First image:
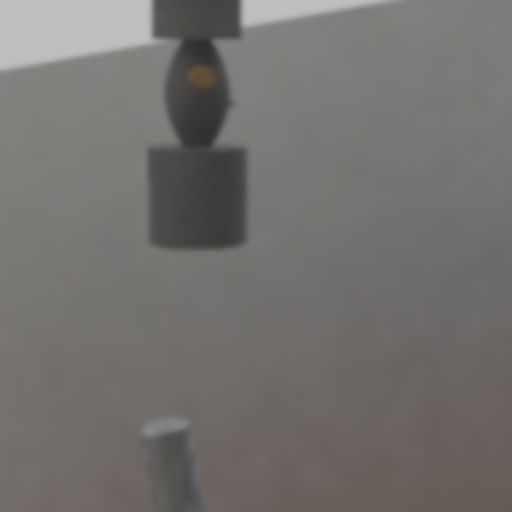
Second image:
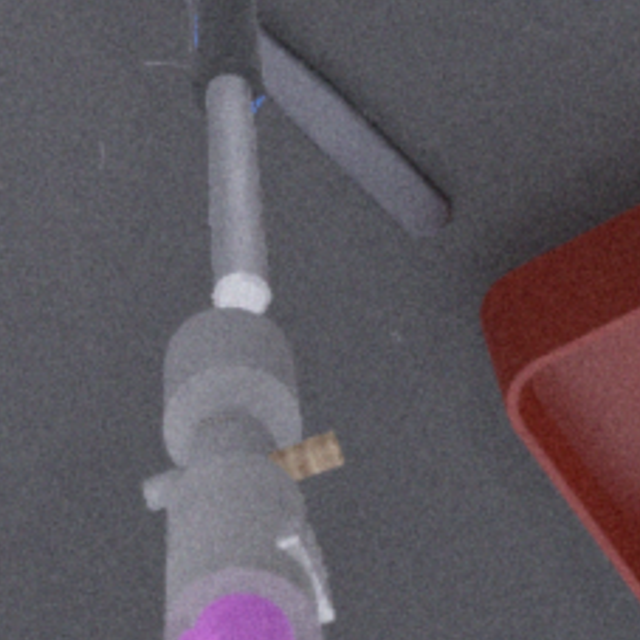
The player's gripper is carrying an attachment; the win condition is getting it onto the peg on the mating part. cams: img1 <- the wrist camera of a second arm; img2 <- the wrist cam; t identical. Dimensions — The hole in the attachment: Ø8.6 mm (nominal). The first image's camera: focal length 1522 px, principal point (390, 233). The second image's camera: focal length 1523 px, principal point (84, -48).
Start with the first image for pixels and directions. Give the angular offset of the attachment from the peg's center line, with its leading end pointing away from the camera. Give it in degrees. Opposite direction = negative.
3
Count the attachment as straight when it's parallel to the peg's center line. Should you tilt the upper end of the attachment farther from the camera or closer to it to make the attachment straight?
farther
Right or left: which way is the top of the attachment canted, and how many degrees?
Right, 10 degrees
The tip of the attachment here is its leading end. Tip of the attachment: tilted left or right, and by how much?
Left by 10°
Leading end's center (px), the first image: (197, 242)
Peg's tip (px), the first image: (164, 422)
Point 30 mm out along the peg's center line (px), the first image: (129, 239)
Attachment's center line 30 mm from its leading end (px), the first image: (197, 52)
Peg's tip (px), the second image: (242, 300)
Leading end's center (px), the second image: (229, 364)
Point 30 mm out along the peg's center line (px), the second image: (251, 445)
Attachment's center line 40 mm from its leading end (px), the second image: (239, 562)
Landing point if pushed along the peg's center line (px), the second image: (222, 238)
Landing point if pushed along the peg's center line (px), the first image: (228, 411)
